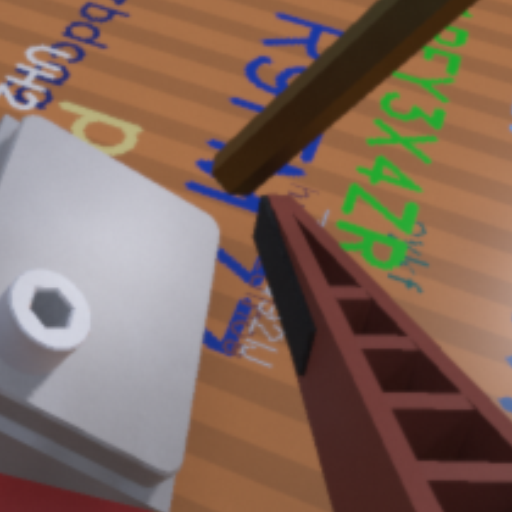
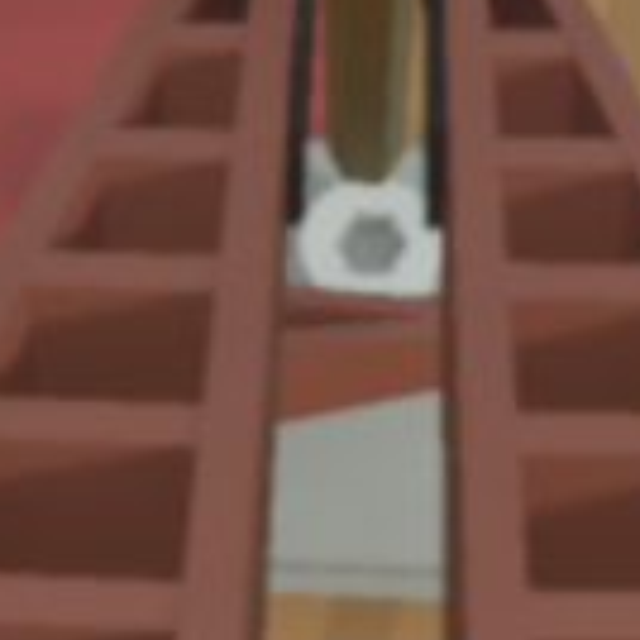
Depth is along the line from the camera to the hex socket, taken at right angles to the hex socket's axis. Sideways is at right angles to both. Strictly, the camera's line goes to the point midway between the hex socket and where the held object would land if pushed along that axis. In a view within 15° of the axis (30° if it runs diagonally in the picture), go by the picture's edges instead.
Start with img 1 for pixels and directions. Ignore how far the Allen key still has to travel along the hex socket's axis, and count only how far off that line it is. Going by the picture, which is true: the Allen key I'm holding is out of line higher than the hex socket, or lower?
lower

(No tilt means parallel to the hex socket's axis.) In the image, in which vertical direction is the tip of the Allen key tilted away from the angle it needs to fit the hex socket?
Up

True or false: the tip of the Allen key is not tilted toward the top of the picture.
False

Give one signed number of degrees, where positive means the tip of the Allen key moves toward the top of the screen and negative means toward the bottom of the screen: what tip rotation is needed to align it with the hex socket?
-2

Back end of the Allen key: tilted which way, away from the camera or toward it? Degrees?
Toward the camera, 2°

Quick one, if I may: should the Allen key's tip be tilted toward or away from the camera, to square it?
Toward
